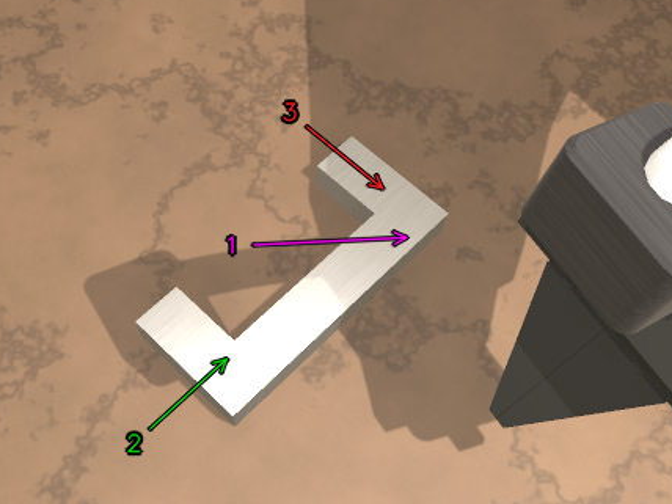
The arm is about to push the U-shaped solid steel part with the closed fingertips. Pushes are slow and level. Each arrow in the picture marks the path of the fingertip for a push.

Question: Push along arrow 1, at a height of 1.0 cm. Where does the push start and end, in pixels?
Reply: From (253, 244) to (406, 237)

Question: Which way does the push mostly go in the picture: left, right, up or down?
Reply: right

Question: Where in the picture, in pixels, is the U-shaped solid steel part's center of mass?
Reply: (308, 284)

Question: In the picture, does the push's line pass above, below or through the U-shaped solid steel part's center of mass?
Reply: Above it

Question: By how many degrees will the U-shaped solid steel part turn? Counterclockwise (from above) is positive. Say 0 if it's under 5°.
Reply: -16
